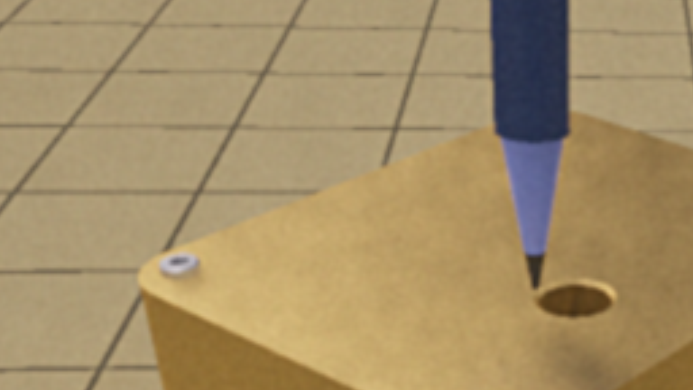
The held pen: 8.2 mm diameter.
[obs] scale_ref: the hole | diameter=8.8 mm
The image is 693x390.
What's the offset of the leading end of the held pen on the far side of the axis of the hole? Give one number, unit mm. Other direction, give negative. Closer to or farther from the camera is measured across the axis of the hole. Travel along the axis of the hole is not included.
-3.5
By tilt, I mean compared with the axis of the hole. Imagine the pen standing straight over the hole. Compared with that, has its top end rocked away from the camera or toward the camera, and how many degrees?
Away from the camera, 5 degrees.
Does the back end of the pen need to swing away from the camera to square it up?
No
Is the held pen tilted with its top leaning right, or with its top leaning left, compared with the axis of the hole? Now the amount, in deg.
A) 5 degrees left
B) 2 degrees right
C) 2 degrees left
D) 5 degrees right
B
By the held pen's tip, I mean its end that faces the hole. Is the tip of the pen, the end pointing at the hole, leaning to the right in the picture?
No
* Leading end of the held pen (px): [535, 288]
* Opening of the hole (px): [575, 297]
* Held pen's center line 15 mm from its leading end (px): [532, 162]
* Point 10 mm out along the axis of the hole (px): [571, 221]
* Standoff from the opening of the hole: 3.3 mm
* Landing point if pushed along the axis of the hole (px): [537, 313]
